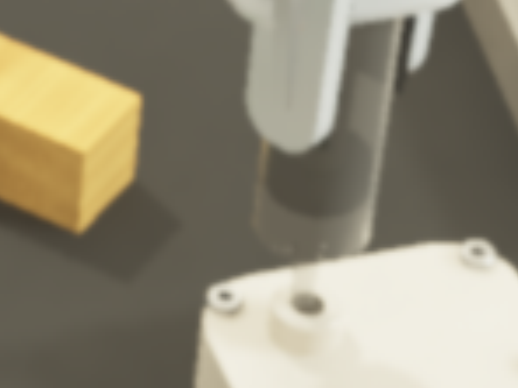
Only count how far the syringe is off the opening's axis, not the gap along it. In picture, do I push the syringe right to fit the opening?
Yes

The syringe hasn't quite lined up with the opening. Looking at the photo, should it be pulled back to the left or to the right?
It should be pulled back to the right.
